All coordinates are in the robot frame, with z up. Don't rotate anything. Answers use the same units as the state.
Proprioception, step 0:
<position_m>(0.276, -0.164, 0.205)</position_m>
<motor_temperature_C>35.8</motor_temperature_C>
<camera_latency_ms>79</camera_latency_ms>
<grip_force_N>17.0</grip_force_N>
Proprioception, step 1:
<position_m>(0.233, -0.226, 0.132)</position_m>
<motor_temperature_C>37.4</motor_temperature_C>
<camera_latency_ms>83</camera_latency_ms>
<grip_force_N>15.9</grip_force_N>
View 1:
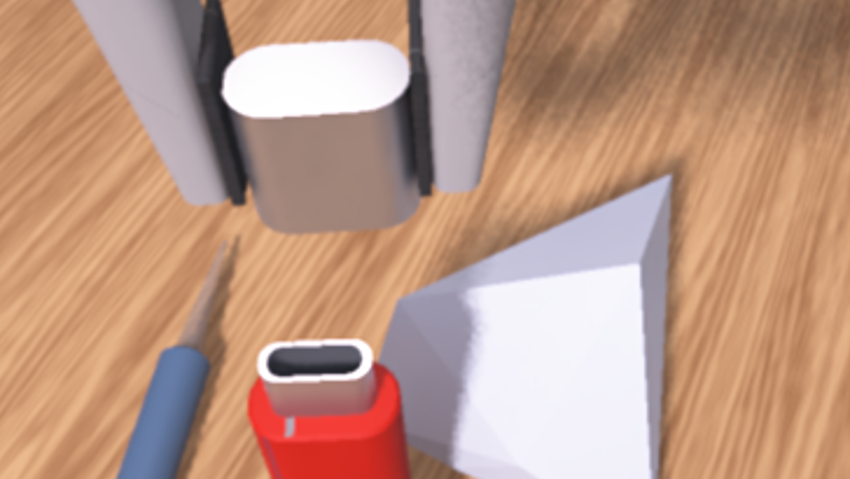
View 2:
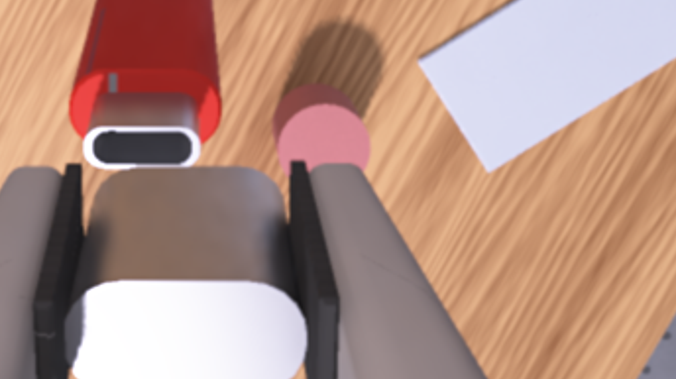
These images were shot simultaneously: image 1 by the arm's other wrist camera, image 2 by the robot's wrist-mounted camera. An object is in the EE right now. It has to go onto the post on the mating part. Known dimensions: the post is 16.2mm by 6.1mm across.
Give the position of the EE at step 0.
(0.276, -0.164, 0.205)
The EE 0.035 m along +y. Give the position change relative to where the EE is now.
(0.000, 0.035, 0.000)
